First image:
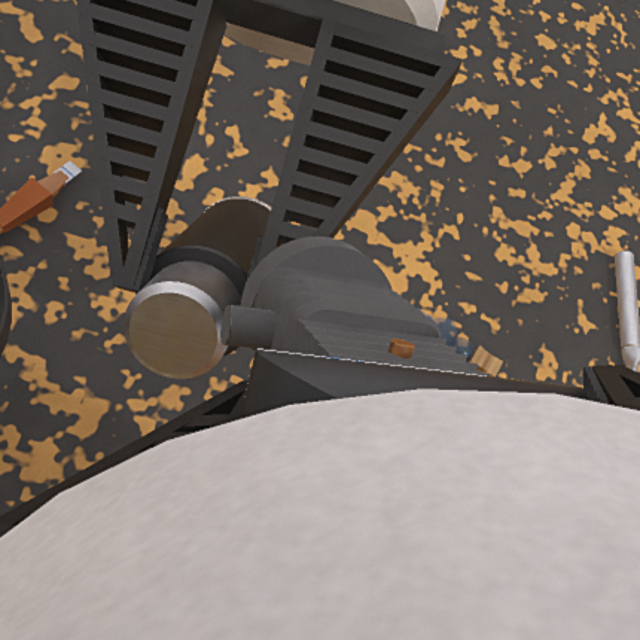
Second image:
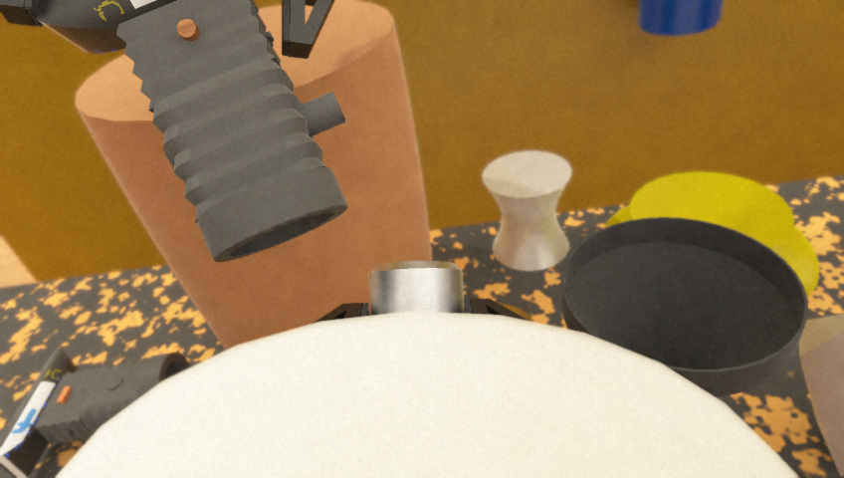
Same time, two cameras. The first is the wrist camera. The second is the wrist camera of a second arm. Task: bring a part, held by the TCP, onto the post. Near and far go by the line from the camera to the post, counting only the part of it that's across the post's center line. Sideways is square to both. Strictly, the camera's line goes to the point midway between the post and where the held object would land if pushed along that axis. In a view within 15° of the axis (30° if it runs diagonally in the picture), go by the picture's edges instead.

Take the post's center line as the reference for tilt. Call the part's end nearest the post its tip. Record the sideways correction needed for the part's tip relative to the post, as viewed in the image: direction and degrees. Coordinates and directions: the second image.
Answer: Left, 22°
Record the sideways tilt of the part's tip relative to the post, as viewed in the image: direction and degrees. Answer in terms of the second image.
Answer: Right, 22°
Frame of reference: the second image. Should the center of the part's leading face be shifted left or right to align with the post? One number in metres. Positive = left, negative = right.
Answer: -0.0319
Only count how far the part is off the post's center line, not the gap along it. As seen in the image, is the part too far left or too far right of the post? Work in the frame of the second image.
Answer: Too far left
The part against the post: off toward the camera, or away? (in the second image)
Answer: toward the camera
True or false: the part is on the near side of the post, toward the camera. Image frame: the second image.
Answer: True
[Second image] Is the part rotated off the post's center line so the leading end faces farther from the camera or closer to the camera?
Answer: Farther
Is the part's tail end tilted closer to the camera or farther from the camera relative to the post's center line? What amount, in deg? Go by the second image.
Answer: Closer, 5 degrees
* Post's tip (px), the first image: (173, 334)
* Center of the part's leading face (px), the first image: (313, 307)
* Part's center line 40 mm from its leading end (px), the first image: (374, 372)
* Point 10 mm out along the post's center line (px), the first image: (160, 350)
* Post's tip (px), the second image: (415, 265)
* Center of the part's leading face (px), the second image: (283, 234)
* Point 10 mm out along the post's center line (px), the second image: (413, 227)
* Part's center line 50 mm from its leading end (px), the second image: (198, 37)
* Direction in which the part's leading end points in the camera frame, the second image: [0.40, 0.92, -0.02]
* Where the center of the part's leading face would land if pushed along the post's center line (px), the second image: (283, 261)
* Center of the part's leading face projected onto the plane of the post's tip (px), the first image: (316, 298)
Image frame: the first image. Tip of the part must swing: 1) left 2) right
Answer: 2
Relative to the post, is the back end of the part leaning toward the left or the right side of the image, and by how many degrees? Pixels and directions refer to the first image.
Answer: Toward the right side, 19 degrees
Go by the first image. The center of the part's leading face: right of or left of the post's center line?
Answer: Right
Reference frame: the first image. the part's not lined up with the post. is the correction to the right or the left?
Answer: to the left
